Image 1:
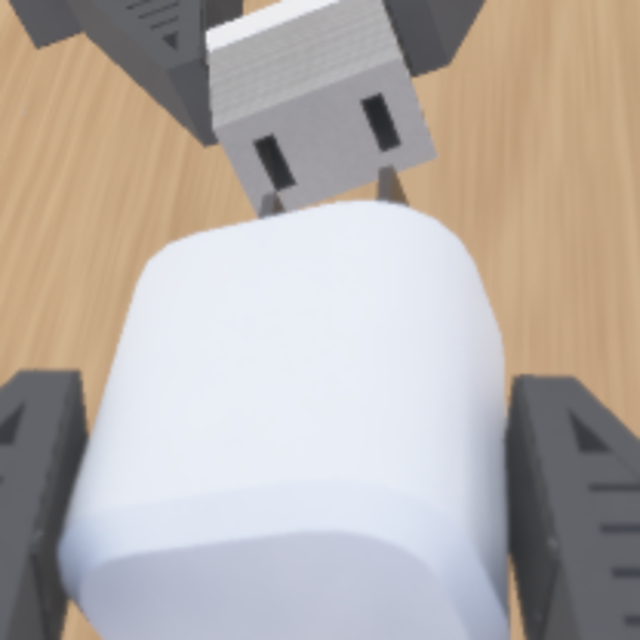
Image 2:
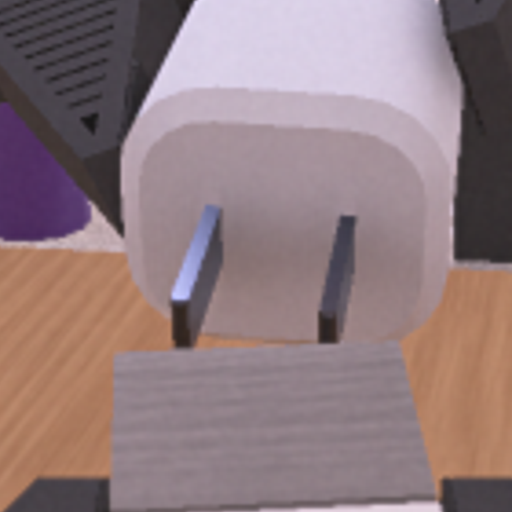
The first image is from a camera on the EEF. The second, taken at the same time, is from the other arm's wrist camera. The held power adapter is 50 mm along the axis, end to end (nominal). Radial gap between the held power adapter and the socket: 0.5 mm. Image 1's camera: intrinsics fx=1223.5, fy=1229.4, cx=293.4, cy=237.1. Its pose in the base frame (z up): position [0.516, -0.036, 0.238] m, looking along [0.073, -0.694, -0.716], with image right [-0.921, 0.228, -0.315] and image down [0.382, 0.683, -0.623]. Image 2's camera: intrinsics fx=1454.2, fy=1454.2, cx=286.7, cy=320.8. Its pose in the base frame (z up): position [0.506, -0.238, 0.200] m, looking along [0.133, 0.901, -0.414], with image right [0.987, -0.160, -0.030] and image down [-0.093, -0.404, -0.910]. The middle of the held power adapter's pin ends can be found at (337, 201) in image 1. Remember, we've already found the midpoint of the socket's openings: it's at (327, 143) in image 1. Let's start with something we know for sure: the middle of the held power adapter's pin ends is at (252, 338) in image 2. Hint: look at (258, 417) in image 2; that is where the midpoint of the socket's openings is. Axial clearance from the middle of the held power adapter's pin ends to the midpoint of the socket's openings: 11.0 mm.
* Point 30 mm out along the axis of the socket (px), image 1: (364, 317)
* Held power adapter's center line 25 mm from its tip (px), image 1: (313, 379)
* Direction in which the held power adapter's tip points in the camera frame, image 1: [0.11, -0.65, 0.75]
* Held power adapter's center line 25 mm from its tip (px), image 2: (292, 195)
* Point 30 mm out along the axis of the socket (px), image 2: (238, 223)
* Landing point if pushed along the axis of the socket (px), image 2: (261, 418)
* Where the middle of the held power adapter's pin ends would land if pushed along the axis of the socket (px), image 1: (325, 144)
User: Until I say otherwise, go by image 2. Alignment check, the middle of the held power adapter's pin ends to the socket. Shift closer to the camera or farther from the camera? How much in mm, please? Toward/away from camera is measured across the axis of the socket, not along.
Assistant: 0.1 mm closer
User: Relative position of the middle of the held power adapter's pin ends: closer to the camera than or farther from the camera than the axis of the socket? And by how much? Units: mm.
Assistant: 0.1 mm farther
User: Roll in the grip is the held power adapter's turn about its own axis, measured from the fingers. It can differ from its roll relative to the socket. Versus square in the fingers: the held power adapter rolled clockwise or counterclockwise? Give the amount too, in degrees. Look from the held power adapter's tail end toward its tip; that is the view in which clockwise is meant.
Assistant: 21.2 degrees counterclockwise
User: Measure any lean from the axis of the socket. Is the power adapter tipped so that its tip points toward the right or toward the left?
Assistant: Its tip points toward the left.
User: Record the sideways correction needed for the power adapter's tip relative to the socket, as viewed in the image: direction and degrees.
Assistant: Right, 12.5°
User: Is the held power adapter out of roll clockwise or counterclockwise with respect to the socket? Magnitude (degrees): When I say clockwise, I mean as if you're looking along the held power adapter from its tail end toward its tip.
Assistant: 0.3 degrees clockwise
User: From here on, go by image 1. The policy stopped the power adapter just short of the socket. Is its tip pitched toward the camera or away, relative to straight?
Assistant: Its tip is pitched toward the camera.
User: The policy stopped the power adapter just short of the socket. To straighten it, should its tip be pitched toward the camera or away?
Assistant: Its tip should be pitched away from the camera.
